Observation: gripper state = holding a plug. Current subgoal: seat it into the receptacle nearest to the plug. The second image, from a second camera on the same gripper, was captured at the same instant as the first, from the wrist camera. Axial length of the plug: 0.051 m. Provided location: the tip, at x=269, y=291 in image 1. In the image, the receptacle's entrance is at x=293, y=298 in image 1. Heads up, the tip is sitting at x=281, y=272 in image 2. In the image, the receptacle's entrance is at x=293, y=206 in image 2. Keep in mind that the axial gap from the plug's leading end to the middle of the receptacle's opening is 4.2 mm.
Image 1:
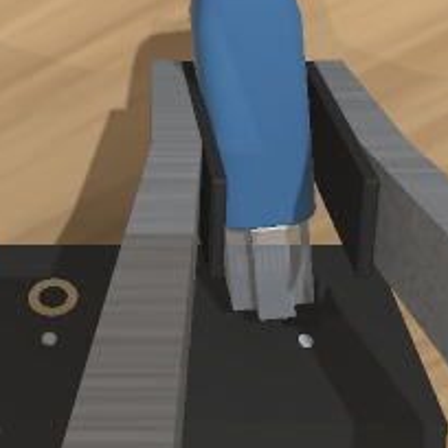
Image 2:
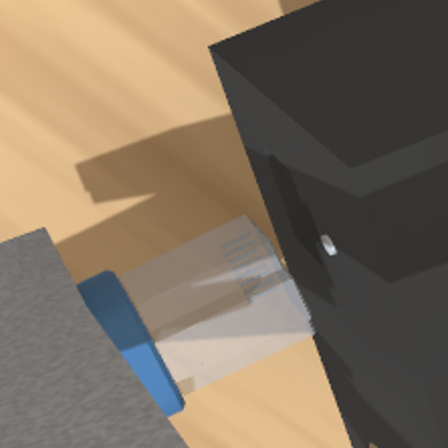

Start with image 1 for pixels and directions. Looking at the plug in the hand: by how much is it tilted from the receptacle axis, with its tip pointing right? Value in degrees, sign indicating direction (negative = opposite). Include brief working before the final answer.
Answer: Tip at x=269, y=291
30 mm back along its center line: x=252, y=109
If it were straight, that would be at x=272, y=107
The difference has a component of 19.7 px left
At about 7.38 px/mm, that's 19.7 / 7.38 = 2.7 mm
Its tail end leans asin(2.7 / 30) = 5° that way, so its tip points right
=> 5
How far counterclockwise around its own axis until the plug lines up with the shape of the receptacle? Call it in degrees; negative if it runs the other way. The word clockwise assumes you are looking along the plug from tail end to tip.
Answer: -3
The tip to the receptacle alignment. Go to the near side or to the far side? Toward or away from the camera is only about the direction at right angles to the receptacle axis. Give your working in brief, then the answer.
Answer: Image 1: tip at x=269, y=291, receptacle at x=293, y=298
Image 2: tip at x=281, y=272, receptacle at x=293, y=206
Let g be the gap along the axis, d the offset away from image 1's camera, and s the offset to the right in image 1
s ≈ -3.6 mm
In image 1 it looks 0.4 mm out along the axis: 0.76 g + 0.65 d + 0.01 s = 0.4
In image 2 it looks 5.6 mm across the axis (down is positive): -0.69 d - 0.72 s = 5.6
Solving: g = 4.3 mm, d = -4.4 mm
=> far side
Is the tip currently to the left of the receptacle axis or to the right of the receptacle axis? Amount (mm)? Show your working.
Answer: Tip at x=269, y=291, receptacle at x=293, y=298
Gap along the axis ≈ 4.2 mm
Pushed straight in, it lands at x=268, y=315
Its miss has a component of 25.1 px left
Scale that way ≈ 6.94 px/mm
Offset = 25.1 / 6.94 = 3.6 mm
=> left, 3.6 mm
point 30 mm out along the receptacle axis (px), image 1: x=298, y=121
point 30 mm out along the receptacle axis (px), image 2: x=25, y=310
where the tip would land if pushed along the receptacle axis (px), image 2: x=320, y=256
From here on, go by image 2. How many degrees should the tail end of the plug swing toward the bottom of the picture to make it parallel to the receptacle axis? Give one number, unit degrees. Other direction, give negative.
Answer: -4
